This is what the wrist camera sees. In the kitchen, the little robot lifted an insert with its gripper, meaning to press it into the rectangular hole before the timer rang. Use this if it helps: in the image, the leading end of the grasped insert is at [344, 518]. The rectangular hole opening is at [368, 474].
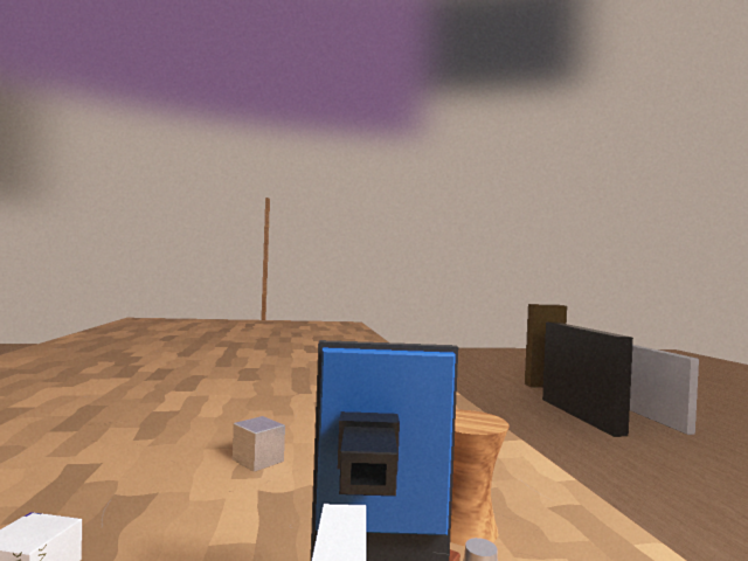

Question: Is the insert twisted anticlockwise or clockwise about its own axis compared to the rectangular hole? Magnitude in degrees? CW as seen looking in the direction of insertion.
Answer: 0°

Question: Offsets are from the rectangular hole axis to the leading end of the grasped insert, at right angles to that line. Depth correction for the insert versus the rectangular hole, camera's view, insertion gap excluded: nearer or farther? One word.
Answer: nearer

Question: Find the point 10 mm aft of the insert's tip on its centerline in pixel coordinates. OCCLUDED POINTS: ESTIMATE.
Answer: [342, 538]

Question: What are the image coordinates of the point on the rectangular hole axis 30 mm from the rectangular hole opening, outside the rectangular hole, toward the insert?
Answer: [368, 529]

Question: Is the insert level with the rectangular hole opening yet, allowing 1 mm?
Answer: no

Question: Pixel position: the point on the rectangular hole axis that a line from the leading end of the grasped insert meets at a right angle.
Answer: [368, 515]

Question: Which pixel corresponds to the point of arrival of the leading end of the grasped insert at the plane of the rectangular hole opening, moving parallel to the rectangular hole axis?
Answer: [348, 476]
